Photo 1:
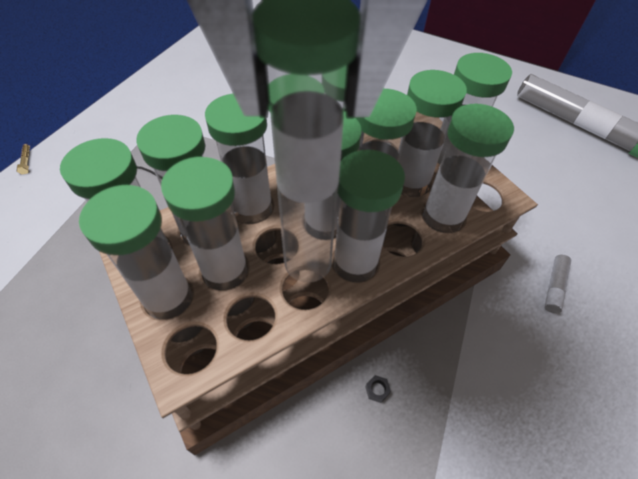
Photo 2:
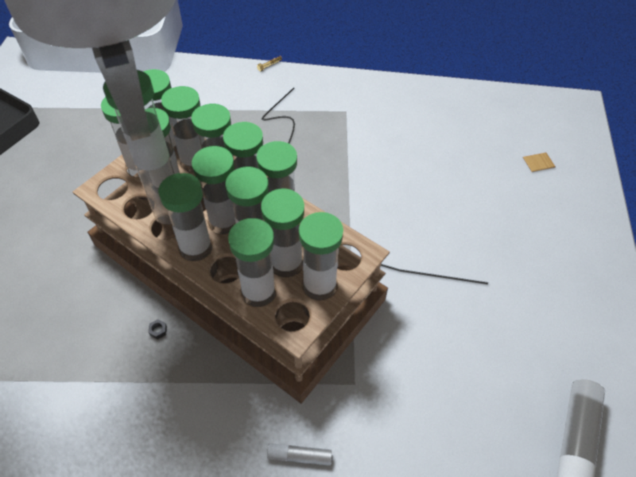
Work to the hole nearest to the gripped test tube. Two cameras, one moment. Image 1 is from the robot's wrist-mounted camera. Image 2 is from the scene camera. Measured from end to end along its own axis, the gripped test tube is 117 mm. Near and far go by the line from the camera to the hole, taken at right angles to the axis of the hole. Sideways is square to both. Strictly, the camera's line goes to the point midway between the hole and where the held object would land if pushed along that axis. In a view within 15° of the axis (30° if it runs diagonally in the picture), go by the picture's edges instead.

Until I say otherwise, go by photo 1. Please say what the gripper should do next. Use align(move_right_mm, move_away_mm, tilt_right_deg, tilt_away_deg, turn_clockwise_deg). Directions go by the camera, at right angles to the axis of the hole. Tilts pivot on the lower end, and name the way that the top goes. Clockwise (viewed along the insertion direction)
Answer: align(-1.3, -5.2, 0, 1, 0)
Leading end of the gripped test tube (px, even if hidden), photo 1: (308, 262)
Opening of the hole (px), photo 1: (305, 287)
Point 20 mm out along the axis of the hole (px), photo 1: (305, 266)
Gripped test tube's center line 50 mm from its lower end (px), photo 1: (307, 193)
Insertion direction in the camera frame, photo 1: [-0.02, 0.57, 0.82]
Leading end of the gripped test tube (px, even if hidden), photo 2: (169, 212)
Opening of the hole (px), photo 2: (166, 226)
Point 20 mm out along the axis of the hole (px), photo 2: (161, 209)
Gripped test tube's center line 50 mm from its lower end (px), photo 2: (154, 165)
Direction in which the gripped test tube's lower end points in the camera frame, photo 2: [0.00, 0.58, 0.82]
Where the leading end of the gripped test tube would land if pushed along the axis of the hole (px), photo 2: (173, 225)
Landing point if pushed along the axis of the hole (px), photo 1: (308, 278)
